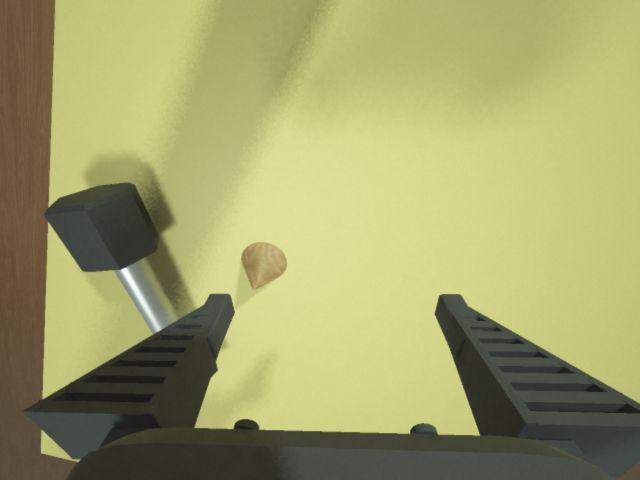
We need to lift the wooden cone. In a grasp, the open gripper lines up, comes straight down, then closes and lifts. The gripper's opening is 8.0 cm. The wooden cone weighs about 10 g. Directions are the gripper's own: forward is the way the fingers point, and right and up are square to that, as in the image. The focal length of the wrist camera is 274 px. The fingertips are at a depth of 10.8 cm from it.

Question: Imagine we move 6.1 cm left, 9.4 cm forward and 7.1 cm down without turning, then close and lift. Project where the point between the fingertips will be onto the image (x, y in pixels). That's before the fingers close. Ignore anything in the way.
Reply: (258, 287)

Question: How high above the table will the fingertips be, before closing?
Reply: 2.2 cm

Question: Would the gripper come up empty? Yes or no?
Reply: Yes

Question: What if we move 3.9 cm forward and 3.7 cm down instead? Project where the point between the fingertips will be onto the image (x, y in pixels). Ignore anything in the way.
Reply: (333, 304)

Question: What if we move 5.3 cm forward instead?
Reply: (332, 237)

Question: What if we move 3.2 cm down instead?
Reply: (333, 356)

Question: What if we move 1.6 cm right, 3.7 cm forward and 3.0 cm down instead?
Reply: (361, 298)

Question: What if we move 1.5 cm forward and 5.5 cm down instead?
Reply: (334, 358)

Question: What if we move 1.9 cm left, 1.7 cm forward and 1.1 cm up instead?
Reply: (288, 257)

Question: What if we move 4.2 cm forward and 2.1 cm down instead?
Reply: (332, 278)
